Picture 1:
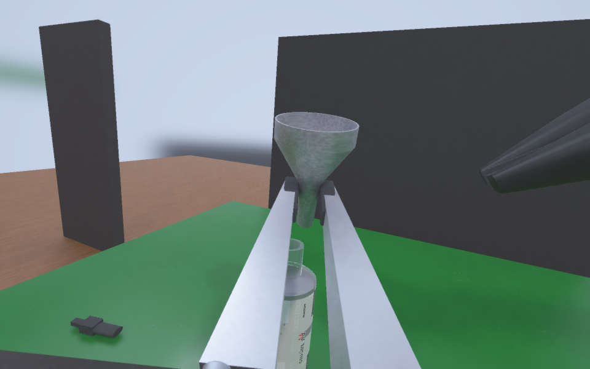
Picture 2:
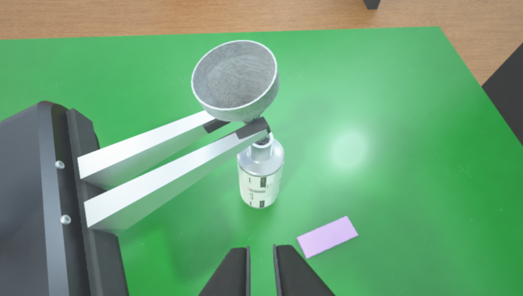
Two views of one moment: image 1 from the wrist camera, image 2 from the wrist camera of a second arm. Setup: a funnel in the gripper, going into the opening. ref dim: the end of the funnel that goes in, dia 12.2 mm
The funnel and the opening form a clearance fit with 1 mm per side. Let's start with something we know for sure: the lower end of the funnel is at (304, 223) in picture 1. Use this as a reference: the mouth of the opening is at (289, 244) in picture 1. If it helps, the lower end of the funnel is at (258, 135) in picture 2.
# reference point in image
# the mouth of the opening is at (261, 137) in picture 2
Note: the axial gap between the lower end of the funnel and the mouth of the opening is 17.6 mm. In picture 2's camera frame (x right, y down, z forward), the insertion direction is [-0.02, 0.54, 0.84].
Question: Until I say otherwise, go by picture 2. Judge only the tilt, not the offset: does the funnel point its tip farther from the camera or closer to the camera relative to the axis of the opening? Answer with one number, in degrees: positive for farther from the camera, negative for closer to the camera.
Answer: +7

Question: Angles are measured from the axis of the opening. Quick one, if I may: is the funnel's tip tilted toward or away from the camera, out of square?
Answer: Away
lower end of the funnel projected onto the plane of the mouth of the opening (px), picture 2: (258, 148)
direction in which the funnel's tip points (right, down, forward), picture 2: [0.19, 0.43, 0.88]
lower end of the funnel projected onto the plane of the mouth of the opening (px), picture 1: (302, 249)
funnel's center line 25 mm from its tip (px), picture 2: (250, 115)

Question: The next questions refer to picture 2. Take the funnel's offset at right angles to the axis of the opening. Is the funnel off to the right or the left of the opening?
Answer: It's off to the left.

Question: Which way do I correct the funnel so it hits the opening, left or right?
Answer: right
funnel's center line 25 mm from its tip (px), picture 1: (309, 187)
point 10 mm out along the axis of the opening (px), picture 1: (291, 229)
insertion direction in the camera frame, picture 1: [-0.08, 0.97, 0.21]

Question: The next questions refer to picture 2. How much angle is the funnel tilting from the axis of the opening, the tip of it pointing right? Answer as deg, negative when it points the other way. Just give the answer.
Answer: +12

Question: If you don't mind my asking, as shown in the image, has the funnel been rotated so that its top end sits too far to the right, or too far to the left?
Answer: Its top end sits 12° too far to the left.

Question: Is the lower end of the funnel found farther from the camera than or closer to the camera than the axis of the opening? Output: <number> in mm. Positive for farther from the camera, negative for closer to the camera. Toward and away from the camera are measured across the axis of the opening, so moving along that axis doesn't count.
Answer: -10.1

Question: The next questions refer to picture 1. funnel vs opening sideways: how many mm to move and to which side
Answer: 8.3 mm, left

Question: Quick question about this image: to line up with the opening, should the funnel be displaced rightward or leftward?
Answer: It should be displaced leftward.
